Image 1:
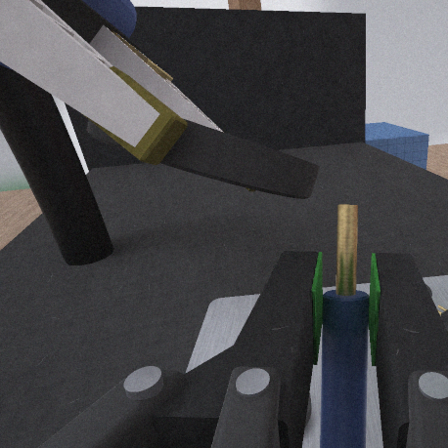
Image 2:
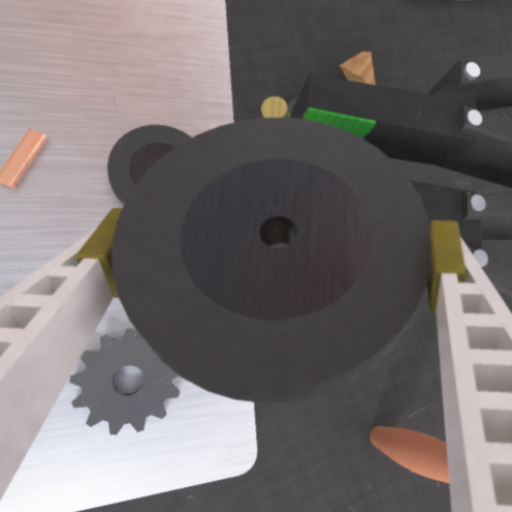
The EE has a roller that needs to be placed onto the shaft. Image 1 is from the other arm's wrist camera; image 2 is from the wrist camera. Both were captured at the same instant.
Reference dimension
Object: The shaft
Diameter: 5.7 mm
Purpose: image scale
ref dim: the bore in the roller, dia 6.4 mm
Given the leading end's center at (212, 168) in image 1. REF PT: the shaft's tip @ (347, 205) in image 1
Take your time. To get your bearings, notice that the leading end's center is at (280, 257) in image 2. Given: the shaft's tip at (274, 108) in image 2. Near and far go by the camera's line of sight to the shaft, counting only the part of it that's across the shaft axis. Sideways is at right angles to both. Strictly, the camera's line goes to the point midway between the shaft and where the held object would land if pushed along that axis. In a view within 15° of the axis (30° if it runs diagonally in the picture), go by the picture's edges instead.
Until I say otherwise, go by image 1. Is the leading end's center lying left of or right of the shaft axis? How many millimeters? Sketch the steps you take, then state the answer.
Leading end at (212, 168), shaft at (347, 205)
Gap along the axis ≈ 8.8 mm
Pushed straight on, it lands at (212, 201)
Its miss has a component of 135.6 px left
Scale that way ≈ 3.74 px/mm
Offset = 135.6 / 3.74 = 36.3 mm
Answer: 36.3 mm left
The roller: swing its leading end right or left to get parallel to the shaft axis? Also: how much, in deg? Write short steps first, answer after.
Leading end at (212, 168)
10 mm back along its center line: (222, 130)
If it were straight, that would be at (212, 129)
The difference has a component of 10.7 px right
At about 4.04 px/mm, that's 10.7 / 4.04 = 2.6 mm
Its back end leans asin(2.6 / 10) = 15° that way, so its leading end points left
Answer: 15° right
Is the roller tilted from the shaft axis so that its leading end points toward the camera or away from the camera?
Away
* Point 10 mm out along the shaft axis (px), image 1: (348, 169)
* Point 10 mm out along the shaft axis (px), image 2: (264, 83)
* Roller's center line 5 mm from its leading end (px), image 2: (279, 244)
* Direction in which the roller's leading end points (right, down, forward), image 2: [-0.10, 0.52, 0.85]
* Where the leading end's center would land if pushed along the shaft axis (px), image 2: (288, 267)
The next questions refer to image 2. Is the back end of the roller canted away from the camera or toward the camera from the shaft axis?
Away
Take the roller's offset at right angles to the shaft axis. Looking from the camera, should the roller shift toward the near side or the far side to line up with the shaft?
Far side
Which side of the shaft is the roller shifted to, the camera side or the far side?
The camera side, 34.2 mm.
